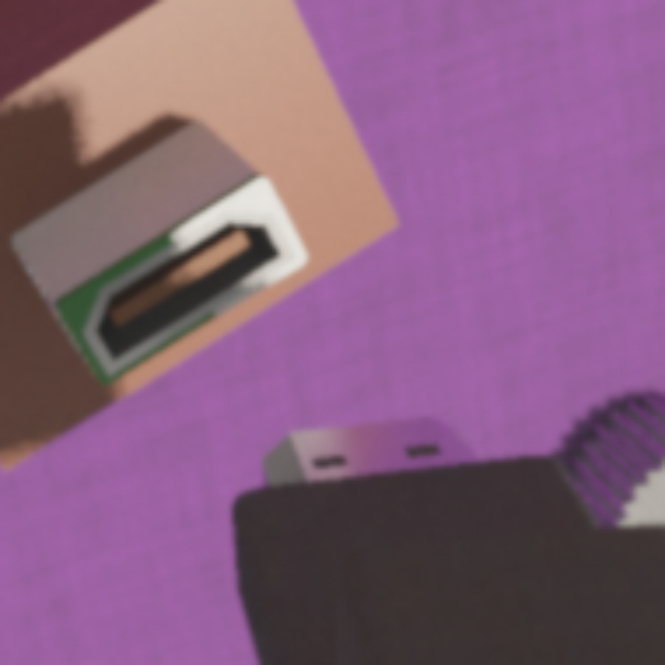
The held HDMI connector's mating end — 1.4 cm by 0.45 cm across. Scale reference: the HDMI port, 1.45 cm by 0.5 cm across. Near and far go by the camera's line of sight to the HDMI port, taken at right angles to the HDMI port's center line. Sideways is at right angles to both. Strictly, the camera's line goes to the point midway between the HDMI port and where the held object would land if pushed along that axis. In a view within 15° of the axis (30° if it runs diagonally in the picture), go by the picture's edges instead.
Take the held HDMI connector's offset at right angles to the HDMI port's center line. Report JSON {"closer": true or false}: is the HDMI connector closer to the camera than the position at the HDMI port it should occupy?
{"closer": false}
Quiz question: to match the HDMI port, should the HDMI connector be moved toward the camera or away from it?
Toward it
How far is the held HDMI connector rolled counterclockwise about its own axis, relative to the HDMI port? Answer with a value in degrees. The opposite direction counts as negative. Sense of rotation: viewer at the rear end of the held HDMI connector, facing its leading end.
-21.7
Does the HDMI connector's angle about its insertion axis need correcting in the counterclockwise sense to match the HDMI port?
Yes.
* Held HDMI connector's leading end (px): (361,450)
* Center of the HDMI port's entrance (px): (183,283)
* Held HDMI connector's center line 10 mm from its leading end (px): (399,535)
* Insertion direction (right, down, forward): [-0.23, -0.37, 0.90]
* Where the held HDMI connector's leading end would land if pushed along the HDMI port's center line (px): (289,368)
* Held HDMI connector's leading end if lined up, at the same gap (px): (249,361)
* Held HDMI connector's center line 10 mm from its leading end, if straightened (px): (433,531)
